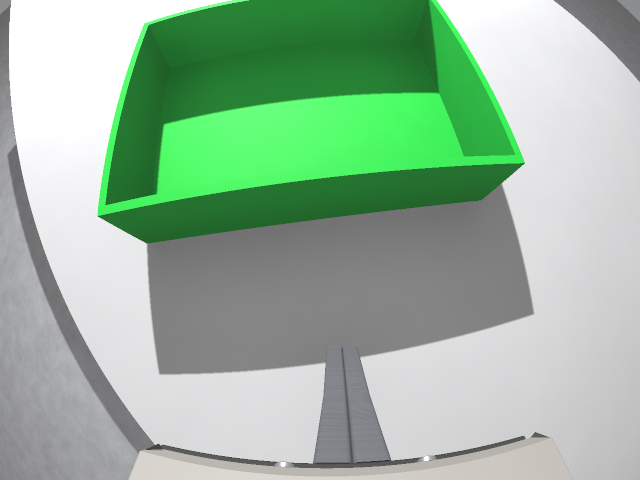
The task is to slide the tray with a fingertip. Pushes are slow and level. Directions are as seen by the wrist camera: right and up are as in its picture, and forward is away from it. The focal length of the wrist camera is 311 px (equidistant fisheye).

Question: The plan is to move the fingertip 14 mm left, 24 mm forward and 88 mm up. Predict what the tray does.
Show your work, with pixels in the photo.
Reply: The push goes from [341, 353] to [309, 152].
In the photo, it goes mostly up.
The center of mass is at [301, 97].
The push's line passes through the center of mass.
Pushing up, through the center of mass, slides it with almost no turn.
Answer: It slides along with almost no turn.

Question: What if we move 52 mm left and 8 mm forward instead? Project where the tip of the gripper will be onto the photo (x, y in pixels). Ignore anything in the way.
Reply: [222, 343]

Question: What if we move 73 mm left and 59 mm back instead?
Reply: [89, 405]

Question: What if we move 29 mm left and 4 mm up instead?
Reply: [269, 344]
